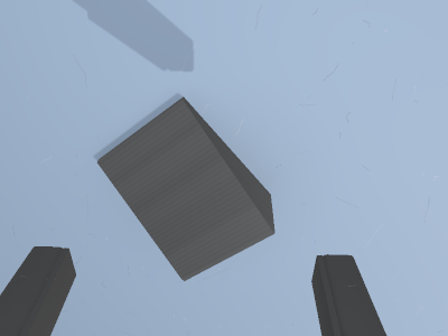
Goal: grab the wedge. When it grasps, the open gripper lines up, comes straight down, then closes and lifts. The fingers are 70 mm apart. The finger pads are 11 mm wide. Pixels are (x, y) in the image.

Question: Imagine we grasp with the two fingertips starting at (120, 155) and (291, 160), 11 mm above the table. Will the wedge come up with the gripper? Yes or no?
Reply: No
